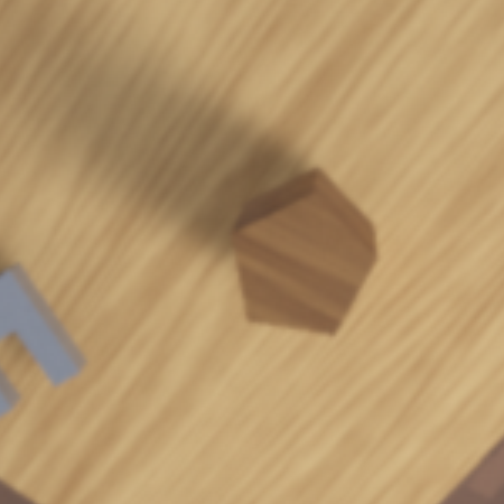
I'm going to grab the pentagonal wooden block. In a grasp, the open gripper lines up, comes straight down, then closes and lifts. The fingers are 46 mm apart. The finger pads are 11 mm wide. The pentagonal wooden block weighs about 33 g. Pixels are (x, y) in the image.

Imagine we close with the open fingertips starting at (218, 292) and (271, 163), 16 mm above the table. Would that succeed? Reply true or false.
false
